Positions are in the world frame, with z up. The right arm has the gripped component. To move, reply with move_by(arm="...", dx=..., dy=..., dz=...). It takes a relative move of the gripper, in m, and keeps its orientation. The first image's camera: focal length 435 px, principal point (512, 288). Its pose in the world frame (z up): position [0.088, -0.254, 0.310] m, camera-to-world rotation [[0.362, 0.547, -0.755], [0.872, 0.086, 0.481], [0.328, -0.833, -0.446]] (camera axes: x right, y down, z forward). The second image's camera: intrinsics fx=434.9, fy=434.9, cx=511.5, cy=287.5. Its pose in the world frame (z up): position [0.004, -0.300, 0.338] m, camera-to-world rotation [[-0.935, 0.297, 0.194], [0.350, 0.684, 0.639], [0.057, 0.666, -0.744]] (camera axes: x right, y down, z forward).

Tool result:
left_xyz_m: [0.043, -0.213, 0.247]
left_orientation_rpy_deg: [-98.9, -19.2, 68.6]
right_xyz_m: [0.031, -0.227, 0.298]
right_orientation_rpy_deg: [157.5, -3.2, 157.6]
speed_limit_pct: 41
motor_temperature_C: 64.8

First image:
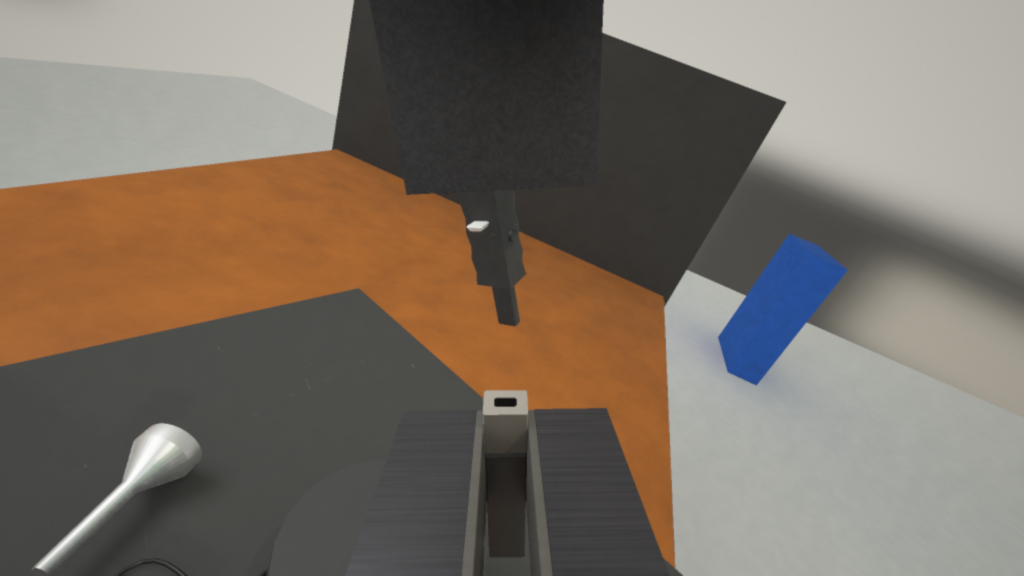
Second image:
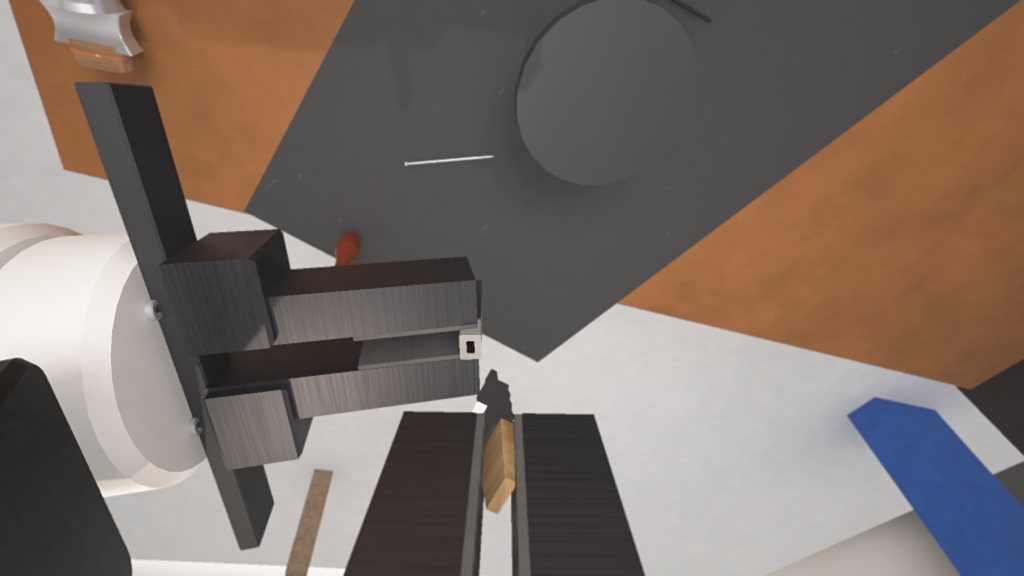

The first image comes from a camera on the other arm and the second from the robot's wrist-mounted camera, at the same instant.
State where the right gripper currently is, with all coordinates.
[0.031, -0.227, 0.298]

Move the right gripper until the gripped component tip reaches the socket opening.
move_by(arm="right", dx=0.006, dy=0.001, dz=-0.012)

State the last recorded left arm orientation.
[-98.9, -19.2, 68.6]
